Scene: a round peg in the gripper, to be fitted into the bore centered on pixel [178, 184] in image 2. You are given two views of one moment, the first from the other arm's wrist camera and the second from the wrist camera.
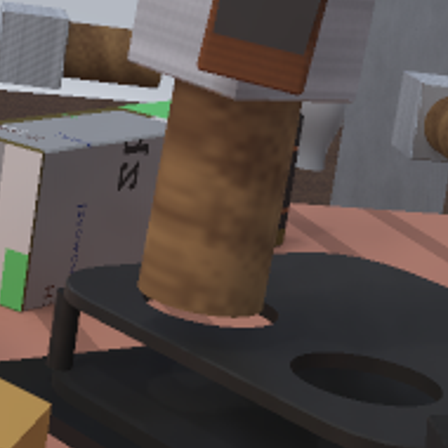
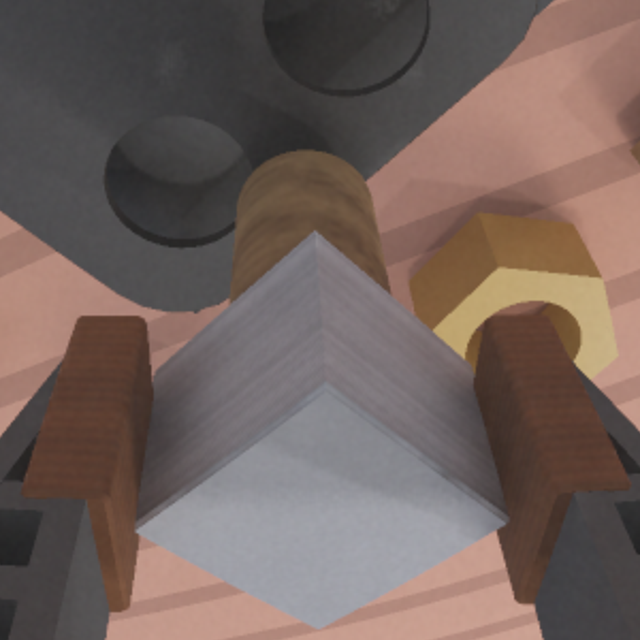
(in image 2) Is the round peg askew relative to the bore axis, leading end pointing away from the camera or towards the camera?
Away

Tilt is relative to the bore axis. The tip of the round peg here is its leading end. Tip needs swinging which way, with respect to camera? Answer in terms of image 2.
Toward the camera.

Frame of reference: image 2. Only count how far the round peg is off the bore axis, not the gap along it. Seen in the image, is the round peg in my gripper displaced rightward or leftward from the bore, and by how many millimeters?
Rightward, 21 mm

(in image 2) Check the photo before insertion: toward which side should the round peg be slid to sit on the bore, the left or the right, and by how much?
The left, 21 mm

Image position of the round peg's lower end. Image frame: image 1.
(200, 296)

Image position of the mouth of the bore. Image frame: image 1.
(210, 304)

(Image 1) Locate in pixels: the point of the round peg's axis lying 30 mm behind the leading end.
(231, 129)

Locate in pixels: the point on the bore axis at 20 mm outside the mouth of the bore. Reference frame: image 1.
(226, 200)

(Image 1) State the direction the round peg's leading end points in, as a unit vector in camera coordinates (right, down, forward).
[-0.16, 0.97, 0.18]

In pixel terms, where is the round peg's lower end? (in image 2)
(305, 211)

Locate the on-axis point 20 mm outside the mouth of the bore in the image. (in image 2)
(165, 251)

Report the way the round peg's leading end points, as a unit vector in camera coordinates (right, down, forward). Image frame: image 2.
[0.01, -0.58, 0.82]

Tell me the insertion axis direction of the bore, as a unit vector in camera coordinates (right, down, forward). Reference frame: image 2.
[0.01, -0.60, 0.80]

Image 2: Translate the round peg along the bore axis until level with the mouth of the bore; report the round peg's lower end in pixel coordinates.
(303, 189)

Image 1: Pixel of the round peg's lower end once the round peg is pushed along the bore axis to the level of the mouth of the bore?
(193, 335)

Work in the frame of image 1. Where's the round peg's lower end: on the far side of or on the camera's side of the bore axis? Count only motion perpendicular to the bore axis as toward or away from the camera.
Camera's side
